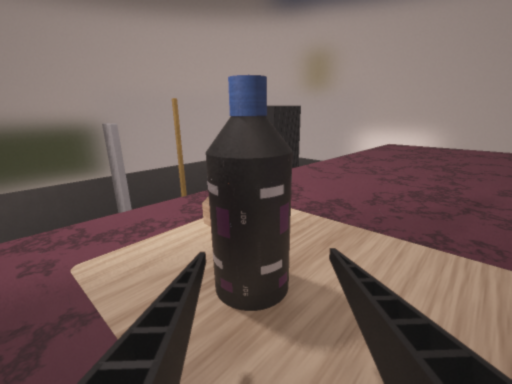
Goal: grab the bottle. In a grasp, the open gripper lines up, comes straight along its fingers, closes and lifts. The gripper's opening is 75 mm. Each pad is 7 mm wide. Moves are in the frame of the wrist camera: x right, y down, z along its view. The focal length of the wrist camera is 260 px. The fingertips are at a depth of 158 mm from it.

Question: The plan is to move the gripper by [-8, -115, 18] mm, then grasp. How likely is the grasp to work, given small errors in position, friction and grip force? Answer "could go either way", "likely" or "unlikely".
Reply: unlikely

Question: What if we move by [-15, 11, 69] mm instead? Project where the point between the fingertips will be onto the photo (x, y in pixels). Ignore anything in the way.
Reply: [247, 247]

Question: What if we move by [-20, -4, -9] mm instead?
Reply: [234, 252]

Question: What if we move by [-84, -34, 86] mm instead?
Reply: [174, 196]
